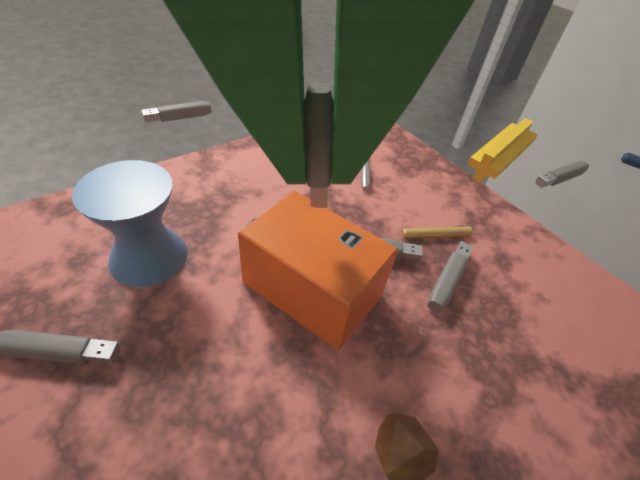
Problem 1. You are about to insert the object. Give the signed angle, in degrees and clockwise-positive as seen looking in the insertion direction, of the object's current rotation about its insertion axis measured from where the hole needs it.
-37°
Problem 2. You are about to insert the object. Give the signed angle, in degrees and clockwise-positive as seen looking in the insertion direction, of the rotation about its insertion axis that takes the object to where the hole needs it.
+37°
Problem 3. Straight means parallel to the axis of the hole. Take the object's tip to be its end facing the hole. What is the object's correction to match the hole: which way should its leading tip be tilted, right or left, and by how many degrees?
Left, 5 degrees
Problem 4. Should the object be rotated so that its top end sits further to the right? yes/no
yes
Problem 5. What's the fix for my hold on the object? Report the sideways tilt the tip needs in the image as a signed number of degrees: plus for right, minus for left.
-5°
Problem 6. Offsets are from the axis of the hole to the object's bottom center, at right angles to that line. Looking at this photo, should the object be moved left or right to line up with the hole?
It should be moved right.
